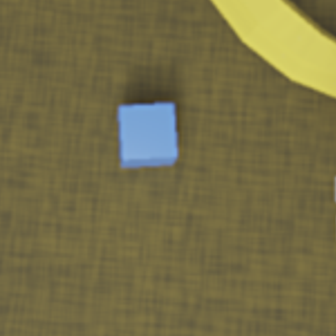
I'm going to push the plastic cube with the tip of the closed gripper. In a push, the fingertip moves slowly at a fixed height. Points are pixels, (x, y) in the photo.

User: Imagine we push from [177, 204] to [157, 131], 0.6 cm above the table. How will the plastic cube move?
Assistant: It slides, and turns counterclockwise by about 40° (seen from above).
